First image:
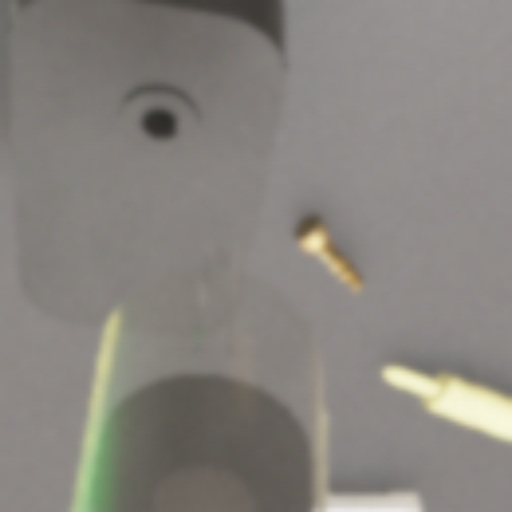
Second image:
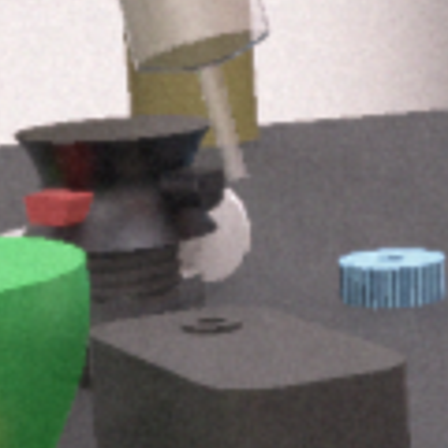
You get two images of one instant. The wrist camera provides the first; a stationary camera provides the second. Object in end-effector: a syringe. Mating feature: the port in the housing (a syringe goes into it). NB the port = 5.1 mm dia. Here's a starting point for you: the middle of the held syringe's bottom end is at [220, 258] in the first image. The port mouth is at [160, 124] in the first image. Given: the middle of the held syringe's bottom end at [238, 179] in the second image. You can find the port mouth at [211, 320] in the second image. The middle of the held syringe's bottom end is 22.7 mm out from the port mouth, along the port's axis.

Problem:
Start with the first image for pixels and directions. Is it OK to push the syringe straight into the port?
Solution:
Not yet. Swing the syringe's tail end 3° right and 19° to the far side, pivoting on its tip. Move the syringe 7.6 mm left and 1.6 mm to the far side. Then guide it straight in.
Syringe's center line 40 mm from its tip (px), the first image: [206, 469]
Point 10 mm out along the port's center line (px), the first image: [158, 184]
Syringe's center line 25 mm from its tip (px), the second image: [199, 37]
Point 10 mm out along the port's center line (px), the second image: [208, 261]
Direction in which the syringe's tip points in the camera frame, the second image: [0.25, 0.96, -0.13]
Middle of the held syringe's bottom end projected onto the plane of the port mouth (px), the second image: [245, 312]
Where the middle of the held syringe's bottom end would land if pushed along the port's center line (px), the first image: [220, 119]

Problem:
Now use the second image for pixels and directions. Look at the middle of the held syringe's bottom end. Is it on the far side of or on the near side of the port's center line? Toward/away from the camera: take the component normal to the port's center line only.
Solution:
Far side

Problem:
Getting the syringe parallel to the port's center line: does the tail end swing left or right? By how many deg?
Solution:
Right, 12°

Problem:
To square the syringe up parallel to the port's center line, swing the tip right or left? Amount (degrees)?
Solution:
Left, 12°

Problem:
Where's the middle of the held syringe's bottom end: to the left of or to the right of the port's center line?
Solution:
Right
